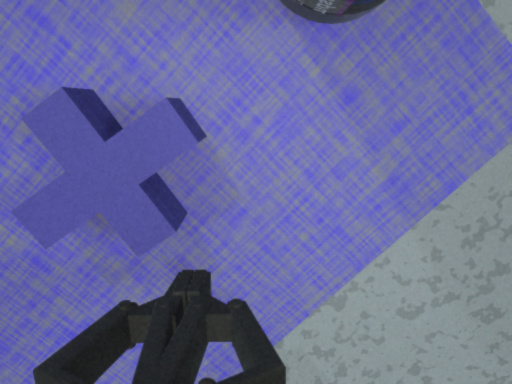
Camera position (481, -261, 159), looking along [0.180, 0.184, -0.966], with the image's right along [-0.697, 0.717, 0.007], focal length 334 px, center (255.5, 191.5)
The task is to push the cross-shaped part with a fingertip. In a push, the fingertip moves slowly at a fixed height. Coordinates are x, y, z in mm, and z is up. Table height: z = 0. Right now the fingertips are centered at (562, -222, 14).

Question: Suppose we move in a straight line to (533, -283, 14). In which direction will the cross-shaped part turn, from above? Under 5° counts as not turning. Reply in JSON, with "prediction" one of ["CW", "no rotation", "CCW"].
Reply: {"prediction": "CCW"}
